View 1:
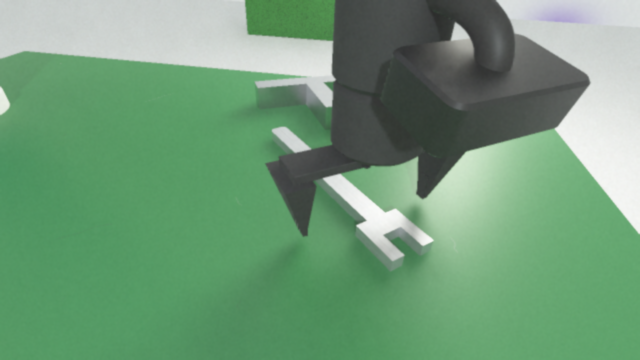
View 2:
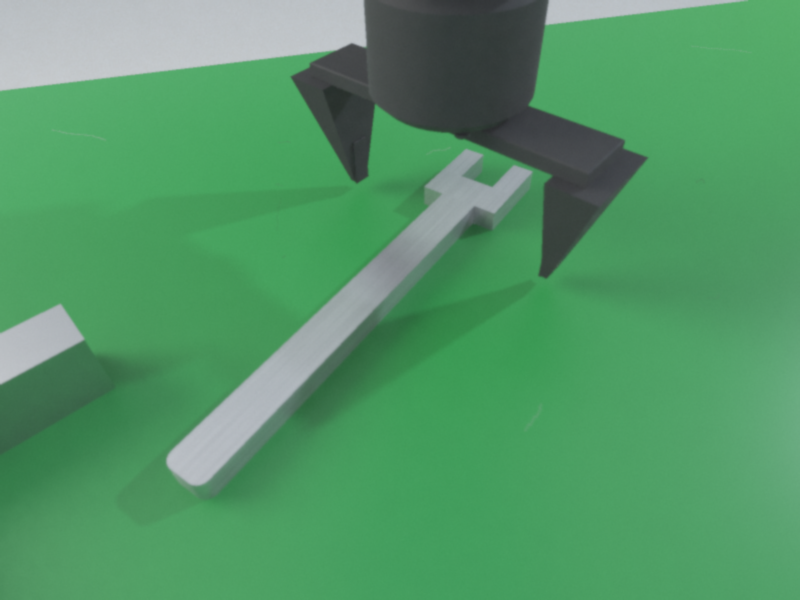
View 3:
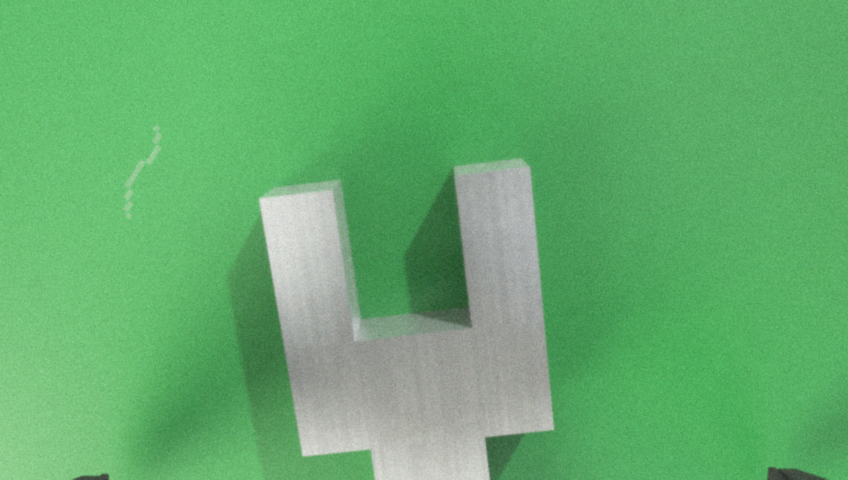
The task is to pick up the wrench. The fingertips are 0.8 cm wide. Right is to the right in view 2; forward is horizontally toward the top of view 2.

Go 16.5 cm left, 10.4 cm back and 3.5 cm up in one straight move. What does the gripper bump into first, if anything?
Nothing
